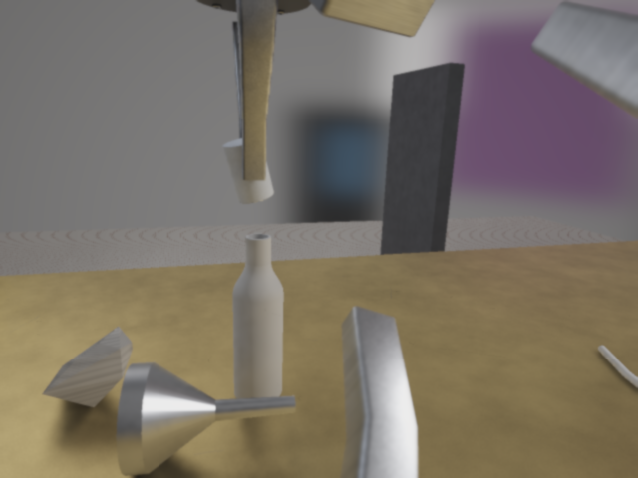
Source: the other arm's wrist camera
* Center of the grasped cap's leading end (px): (256, 196)
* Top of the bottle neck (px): (258, 236)
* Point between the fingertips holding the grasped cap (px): (251, 176)
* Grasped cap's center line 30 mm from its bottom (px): (242, 145)
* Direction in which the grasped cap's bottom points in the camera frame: [0.18, 0.90, 0.41]
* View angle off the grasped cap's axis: 73.1°
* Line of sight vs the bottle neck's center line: 75.9°
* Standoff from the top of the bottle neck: 23 mm
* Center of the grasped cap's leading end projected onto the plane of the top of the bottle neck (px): (256, 235)
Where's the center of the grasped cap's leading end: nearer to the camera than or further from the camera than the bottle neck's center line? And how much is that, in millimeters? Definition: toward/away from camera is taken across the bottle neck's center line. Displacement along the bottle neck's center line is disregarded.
Can't tell exactly from this view: probably between 4 mm nearer and 6 mm further. I'd look again from closer, or from another side.
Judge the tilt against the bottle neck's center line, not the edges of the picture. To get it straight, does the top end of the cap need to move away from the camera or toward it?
Away
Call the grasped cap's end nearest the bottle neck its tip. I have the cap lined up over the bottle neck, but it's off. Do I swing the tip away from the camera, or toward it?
Toward the camera.
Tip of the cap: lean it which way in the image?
Left
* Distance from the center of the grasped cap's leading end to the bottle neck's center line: 3 mm
